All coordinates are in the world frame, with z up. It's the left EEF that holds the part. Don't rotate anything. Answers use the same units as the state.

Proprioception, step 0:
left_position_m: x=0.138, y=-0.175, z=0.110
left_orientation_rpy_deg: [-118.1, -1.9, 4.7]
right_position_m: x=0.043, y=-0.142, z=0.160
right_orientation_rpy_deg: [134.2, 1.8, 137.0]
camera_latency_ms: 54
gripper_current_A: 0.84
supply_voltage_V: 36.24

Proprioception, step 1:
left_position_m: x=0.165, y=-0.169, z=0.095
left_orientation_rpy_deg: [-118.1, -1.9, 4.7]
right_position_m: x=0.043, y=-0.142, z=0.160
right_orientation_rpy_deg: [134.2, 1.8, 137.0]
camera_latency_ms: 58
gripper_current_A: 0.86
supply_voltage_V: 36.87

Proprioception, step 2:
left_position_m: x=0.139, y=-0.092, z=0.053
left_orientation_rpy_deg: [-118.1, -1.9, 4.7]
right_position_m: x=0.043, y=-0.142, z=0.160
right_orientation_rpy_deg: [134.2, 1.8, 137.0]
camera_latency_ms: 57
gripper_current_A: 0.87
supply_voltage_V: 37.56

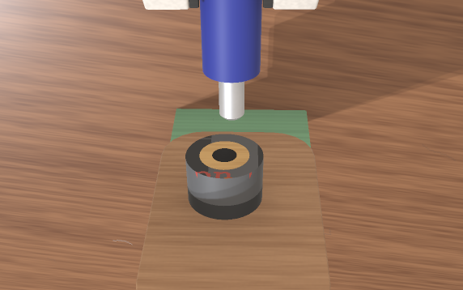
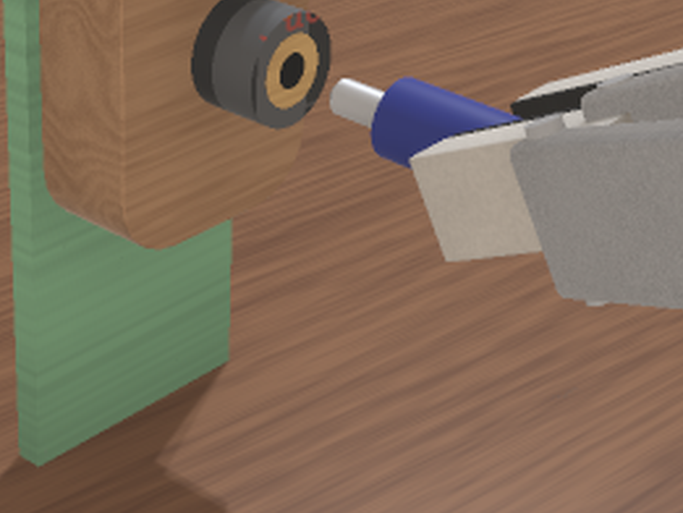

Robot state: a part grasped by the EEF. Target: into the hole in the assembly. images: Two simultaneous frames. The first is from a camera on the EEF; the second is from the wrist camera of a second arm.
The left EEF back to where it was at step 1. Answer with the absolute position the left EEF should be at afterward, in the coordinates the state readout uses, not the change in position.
x=0.165, y=-0.169, z=0.095
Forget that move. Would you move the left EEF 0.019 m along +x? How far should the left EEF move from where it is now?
x=0.019, y=0.000, z=0.000
